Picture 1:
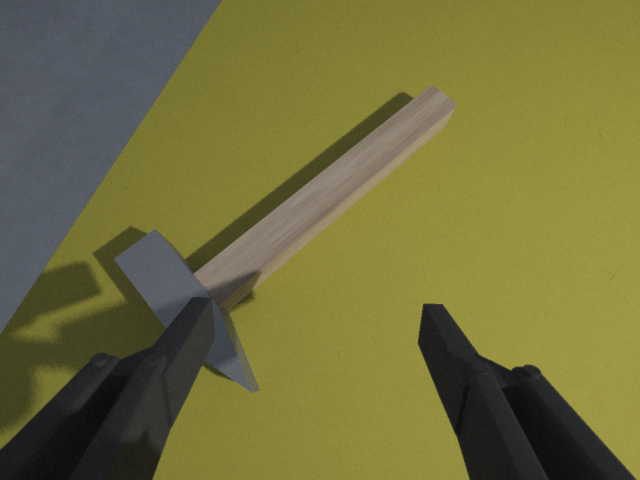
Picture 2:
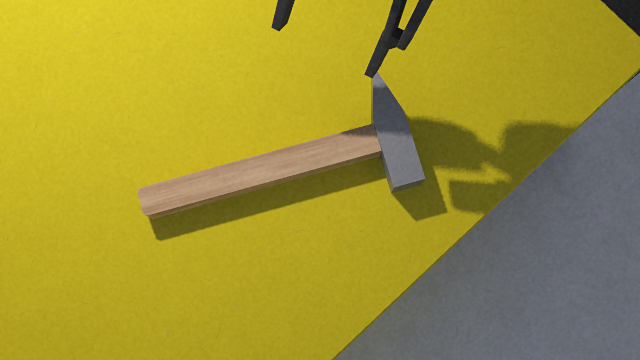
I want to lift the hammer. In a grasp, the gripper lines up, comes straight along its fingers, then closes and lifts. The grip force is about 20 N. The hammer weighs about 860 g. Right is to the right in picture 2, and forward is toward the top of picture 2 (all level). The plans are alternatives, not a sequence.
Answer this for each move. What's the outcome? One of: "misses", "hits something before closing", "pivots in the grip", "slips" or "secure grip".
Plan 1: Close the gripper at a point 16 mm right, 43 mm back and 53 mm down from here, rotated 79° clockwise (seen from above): misses
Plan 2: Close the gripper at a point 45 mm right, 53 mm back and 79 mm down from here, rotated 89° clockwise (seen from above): hits something before closing
